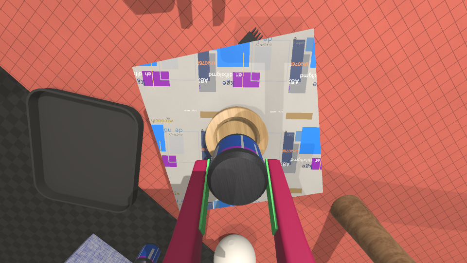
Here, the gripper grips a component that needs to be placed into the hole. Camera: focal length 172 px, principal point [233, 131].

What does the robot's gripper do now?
It's lined up and straight, so slide it straight in.
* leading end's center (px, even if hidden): [237, 154]
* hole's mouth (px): [236, 139]
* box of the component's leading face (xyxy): [217, 135, 256, 171]
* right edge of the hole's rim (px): [257, 139]
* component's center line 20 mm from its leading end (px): [237, 169]
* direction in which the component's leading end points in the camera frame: [0.02, -0.28, 0.96]
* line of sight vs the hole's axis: 18.7°
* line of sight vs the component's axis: 23.5°
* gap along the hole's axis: 27 mm
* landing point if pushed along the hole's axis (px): [237, 140]
